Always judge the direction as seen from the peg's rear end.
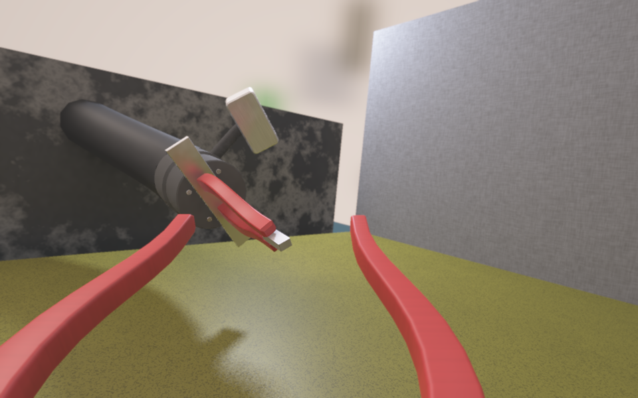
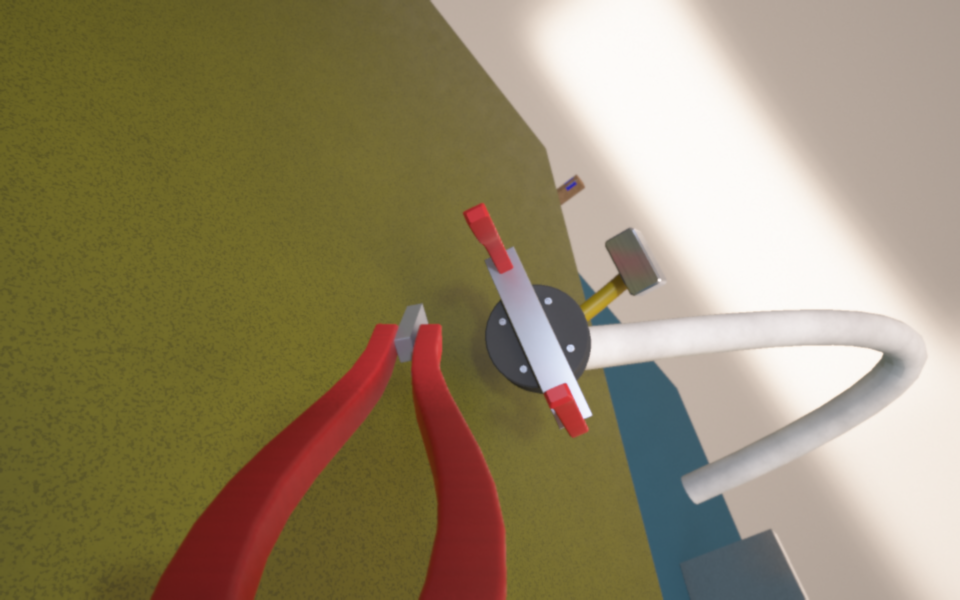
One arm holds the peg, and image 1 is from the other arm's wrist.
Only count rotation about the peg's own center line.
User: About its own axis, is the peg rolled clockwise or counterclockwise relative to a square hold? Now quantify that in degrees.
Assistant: 13° counterclockwise
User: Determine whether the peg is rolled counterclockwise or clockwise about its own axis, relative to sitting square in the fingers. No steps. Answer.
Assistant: Counterclockwise
